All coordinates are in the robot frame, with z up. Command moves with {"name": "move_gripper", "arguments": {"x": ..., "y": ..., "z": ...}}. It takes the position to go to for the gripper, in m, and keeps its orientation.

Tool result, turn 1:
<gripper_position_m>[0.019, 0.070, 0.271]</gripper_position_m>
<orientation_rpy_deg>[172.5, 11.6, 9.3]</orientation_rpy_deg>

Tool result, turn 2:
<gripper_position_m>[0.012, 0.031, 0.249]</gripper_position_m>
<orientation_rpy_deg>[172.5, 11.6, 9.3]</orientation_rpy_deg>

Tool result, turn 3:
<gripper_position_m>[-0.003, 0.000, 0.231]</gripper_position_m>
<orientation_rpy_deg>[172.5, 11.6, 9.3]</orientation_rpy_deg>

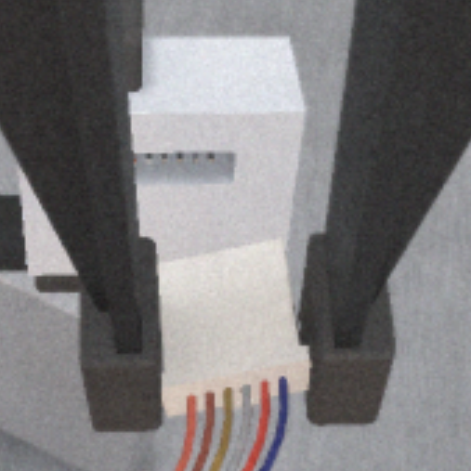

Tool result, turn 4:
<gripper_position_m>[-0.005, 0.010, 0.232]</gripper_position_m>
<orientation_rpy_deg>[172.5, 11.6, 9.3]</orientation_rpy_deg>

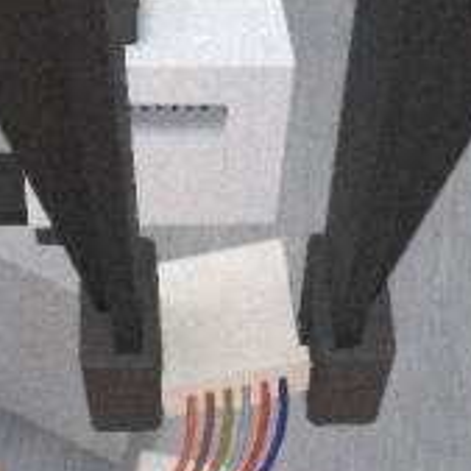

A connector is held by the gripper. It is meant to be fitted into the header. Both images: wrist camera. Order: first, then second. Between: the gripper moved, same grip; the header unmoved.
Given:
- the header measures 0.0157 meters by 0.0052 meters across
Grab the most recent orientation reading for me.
[172.5, 11.6, 9.3]
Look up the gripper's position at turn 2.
[0.012, 0.031, 0.249]
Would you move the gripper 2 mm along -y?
{"name": "move_gripper", "arguments": {"x": -0.005, "y": 0.008, "z": 0.232}}
